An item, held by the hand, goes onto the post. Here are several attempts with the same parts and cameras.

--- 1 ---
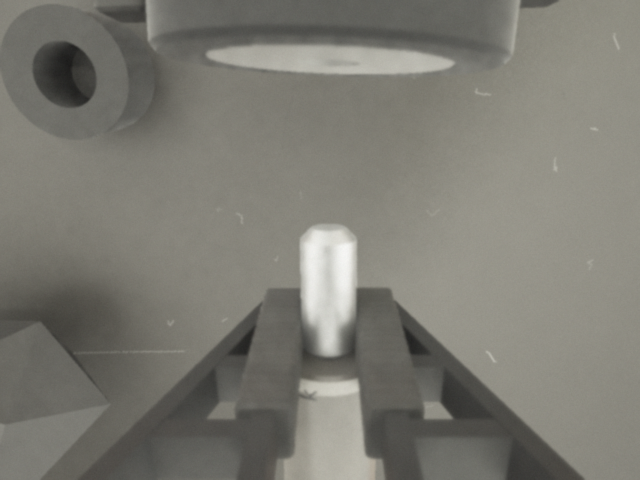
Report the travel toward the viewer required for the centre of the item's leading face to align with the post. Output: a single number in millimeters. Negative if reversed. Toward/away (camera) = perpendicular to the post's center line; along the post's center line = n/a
2.1

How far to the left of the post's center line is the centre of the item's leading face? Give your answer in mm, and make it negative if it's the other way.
-0.3

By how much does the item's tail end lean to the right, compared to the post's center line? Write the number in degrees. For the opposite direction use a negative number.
3
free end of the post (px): [328, 227]
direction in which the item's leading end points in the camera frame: [-0.04, 0.97, 0.26]

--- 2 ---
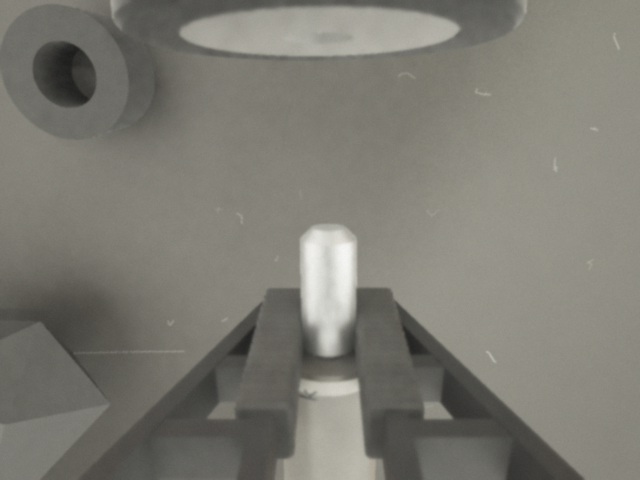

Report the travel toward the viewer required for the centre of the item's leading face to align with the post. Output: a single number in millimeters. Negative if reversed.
-4.2

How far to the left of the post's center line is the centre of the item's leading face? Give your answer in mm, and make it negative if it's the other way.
1.0

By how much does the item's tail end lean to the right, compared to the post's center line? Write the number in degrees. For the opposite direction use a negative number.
0
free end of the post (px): [328, 227]
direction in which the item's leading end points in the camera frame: [0.01, 0.97, 0.25]

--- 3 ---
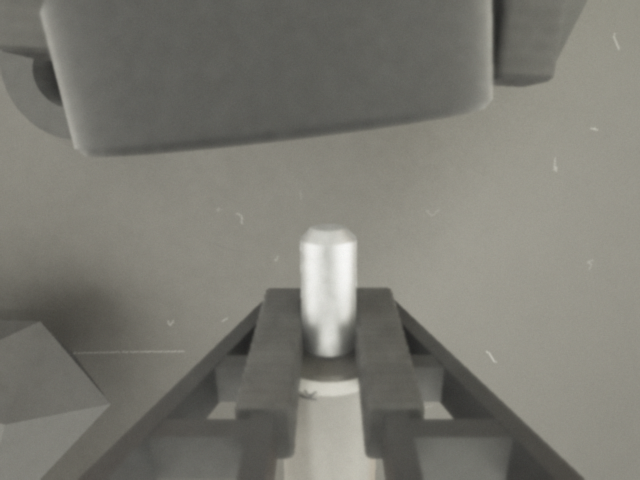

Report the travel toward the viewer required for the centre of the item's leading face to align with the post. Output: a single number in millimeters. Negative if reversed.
-7.7

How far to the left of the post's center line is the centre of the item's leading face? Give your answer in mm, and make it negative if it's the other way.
5.2

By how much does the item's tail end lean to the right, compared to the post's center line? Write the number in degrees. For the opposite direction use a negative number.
-6
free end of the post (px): [328, 227]
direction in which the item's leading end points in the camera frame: [0.11, 0.95, 0.28]

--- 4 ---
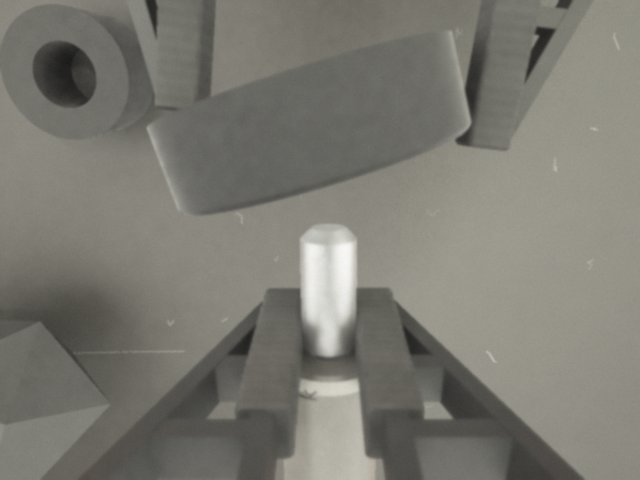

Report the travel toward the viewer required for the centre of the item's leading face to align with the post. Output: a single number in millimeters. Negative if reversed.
9.6

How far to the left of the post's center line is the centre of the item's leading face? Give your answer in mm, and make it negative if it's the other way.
0.8

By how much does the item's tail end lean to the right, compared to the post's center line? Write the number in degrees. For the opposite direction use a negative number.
-16
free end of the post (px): [328, 227]
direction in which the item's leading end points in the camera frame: [0.29, 0.93, 0.24]

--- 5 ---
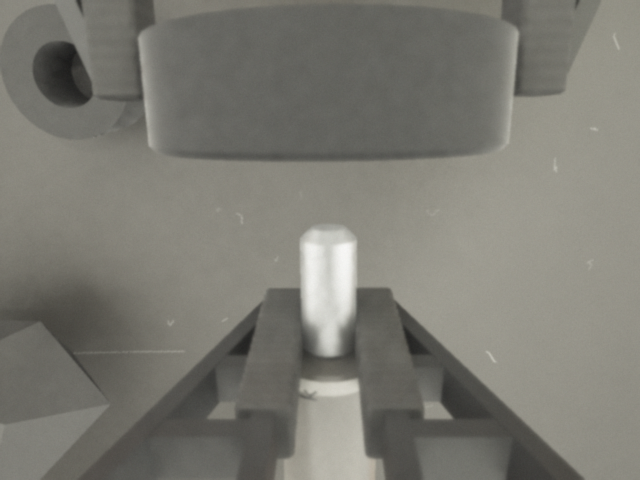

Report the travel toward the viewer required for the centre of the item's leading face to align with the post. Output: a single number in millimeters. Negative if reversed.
0.0

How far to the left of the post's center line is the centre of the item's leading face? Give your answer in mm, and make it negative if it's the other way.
0.0

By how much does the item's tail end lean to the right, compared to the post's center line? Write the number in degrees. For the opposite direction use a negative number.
0
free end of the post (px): [328, 227]
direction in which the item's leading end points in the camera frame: [0.01, 0.97, 0.25]

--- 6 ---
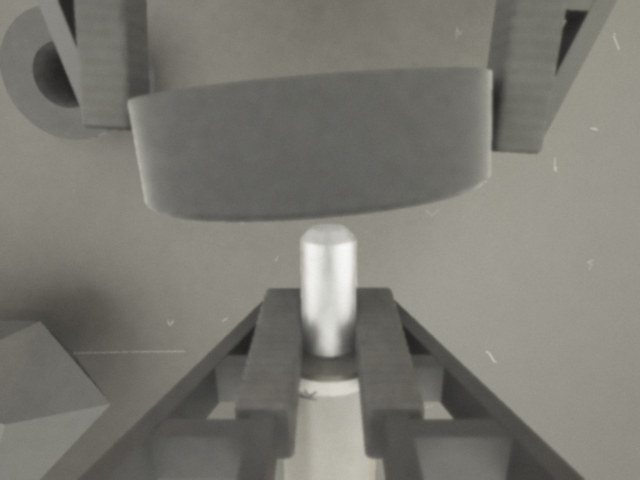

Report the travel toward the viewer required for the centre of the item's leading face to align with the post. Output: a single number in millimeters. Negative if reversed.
0.8

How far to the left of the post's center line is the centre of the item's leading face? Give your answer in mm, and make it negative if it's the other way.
1.5

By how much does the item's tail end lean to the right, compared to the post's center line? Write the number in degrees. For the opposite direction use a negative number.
-4
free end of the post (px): [328, 227]
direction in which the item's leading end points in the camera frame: [0.08, 0.97, 0.25]

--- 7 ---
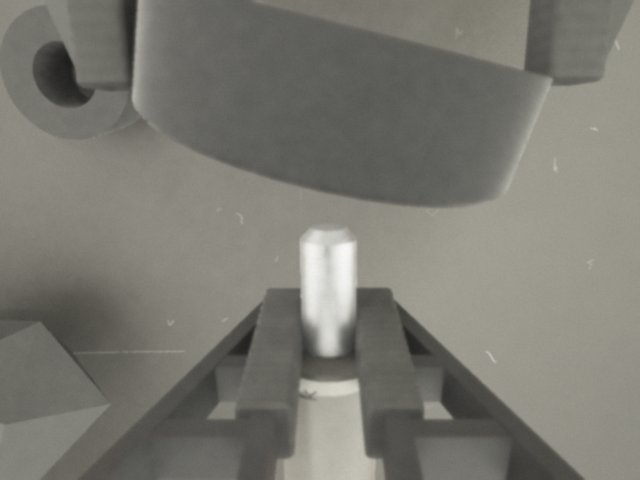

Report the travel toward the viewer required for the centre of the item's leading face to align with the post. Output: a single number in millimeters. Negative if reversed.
-4.0

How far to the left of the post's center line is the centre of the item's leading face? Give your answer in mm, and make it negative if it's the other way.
0.4

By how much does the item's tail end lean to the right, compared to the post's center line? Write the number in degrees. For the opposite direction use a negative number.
14
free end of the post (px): [328, 227]
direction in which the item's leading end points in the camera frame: [-0.22, 0.89, 0.40]
